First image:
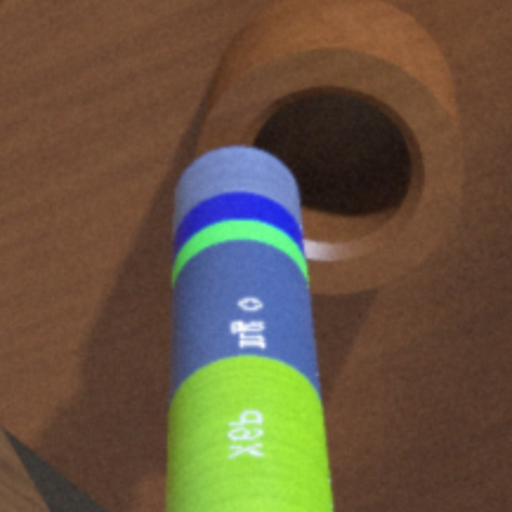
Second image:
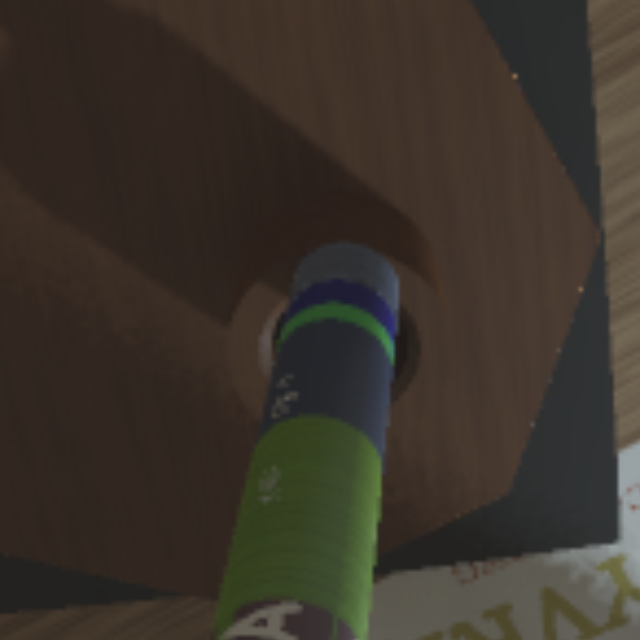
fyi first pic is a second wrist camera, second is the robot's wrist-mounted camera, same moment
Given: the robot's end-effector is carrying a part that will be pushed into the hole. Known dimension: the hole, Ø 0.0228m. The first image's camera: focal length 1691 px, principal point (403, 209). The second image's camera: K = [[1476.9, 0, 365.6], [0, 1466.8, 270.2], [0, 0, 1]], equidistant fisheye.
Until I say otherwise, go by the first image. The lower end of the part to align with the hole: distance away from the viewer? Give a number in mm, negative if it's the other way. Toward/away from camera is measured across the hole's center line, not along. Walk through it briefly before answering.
The first image: leading end at (236, 198), hole at (329, 175)
The second image: leading end at (346, 287), hole at (340, 352)
Let g be the gap along the axis, d the offset away from the first image's camera, and s the offset to the right in the first image
s ≈ -12.2 mm
In the first image it looks 4.0 mm out along the axis: 0.39 g + 0.92 d + 0.06 s = 4.0
In the second image it looks -10.2 mm out along the axis: 0.44 g - 0.37 d + 0.82 s = -10.2
Solving: g = 2.9 mm, d = 3.9 mm
=> -3.9
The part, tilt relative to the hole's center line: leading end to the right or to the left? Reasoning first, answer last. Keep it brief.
Leading end at (236, 198)
50 mm back along its center line: (245, 411)
If it were straight, that would be at (202, 382)
The difference has a component of 45.9 px to the right
At about 9.09 px/mm, that's 45.9 / 9.09 = 5.0 mm
Its tail end leans asin(5.0 / 50) = 6° that way, so its leading end points to the left
=> left
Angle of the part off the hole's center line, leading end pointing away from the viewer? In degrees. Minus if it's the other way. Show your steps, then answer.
If it were straight, the part would be seen about 24° from end-on
It's seen about 28° from end-on
Its tail end leans 28 - 24 = 4° away from the viewer, so its leading end points toward the viewer
=> -4
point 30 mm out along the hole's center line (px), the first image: (323, 271)
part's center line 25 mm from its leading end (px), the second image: (333, 366)
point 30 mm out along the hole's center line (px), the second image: (344, 441)
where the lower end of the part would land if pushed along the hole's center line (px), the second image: (345, 280)
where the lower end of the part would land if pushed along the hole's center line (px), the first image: (238, 190)
